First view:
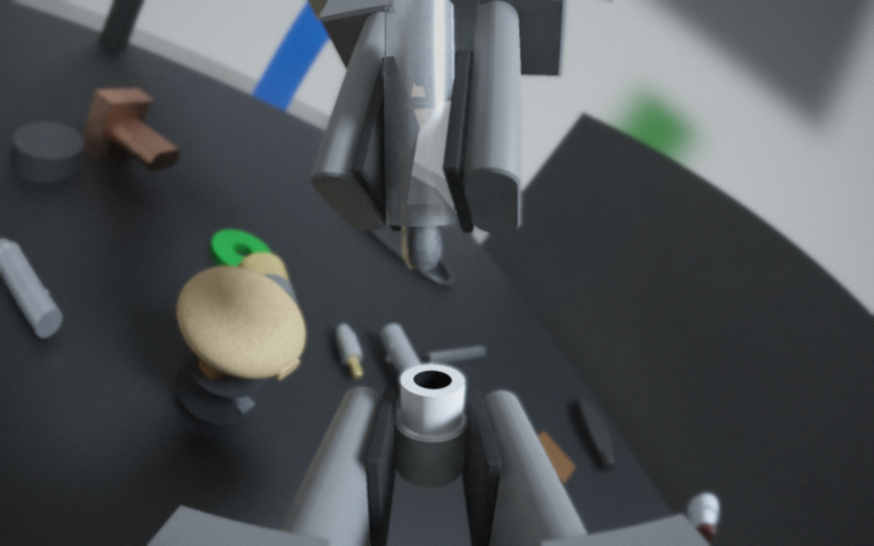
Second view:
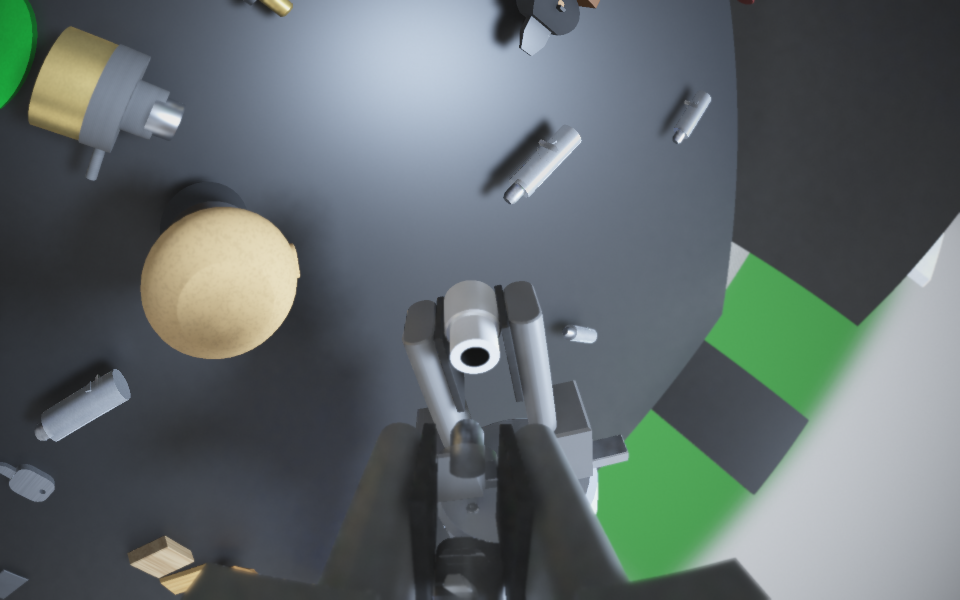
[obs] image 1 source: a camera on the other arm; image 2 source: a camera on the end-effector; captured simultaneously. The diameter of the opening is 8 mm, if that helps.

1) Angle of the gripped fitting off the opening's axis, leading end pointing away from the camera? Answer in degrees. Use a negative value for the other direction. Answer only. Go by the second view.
-1
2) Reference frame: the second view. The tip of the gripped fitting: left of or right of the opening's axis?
left
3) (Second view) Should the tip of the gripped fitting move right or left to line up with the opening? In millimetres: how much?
3.2 mm right
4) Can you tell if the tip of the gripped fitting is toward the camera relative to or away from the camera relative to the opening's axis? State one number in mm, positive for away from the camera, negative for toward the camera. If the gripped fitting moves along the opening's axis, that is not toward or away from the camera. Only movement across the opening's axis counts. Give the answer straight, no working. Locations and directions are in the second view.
-2.0
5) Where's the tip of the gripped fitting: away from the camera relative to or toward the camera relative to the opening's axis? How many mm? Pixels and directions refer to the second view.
2.0 mm toward
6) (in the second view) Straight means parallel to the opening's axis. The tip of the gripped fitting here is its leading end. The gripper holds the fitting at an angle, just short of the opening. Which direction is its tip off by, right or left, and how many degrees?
Right, 3 degrees
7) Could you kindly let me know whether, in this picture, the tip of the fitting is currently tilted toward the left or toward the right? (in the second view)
The tip is tilted toward the right.
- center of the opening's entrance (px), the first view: (432, 379)
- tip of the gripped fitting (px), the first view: (421, 266)
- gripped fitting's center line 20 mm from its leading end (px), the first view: (420, 159)
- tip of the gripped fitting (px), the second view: (466, 425)
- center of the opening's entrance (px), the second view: (475, 357)
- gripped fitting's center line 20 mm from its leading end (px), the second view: (467, 508)
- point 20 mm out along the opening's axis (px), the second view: (480, 419)
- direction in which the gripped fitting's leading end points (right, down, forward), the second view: [-0.03, -0.64, 0.77]
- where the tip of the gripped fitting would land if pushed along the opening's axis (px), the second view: (462, 352)
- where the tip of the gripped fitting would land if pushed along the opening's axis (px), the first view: (419, 373)
